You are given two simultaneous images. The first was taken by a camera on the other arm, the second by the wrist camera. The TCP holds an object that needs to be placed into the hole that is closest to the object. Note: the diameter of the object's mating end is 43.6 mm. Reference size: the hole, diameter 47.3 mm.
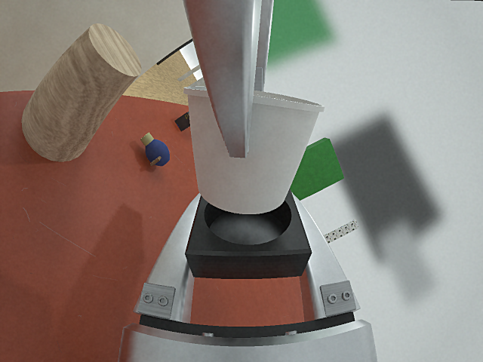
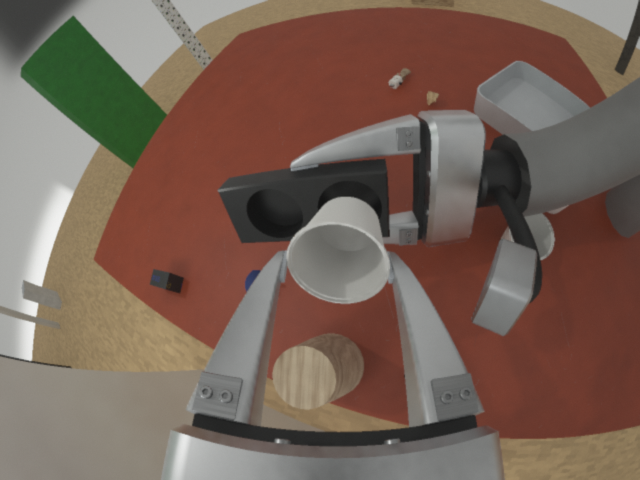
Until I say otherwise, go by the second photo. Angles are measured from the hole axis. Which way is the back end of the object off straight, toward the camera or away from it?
Toward the camera, by 6°.

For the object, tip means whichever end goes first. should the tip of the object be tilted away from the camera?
no

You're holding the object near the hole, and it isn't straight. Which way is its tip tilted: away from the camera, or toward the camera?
away

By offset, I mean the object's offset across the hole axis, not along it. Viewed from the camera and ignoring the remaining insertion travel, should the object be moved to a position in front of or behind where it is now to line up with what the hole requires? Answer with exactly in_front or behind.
in_front

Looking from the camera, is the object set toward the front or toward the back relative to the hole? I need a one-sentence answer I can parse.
It is set toward the back.

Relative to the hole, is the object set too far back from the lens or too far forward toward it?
Too far back from the lens, 3.1 mm.

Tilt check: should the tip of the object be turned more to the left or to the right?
left

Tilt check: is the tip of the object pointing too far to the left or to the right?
right
